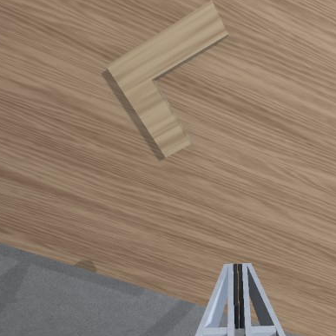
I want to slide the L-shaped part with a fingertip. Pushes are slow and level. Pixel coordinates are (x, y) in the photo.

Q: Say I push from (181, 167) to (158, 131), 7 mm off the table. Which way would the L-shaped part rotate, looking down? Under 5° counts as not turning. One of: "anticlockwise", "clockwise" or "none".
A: clockwise
